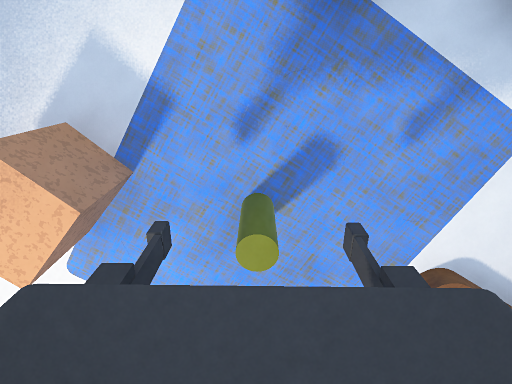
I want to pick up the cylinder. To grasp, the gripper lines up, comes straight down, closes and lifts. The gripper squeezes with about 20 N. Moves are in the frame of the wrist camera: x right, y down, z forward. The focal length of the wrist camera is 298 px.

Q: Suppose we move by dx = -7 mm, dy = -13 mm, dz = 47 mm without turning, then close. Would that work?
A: Yes

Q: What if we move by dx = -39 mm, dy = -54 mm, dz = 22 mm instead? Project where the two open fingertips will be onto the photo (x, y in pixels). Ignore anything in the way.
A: [122, 149] and [275, 150]

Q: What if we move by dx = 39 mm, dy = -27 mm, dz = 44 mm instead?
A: [240, 189] and [378, 190]

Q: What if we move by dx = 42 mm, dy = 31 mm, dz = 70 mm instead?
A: [245, 258] and [369, 259]

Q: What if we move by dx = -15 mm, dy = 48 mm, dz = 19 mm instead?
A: [156, 301] and [312, 303]
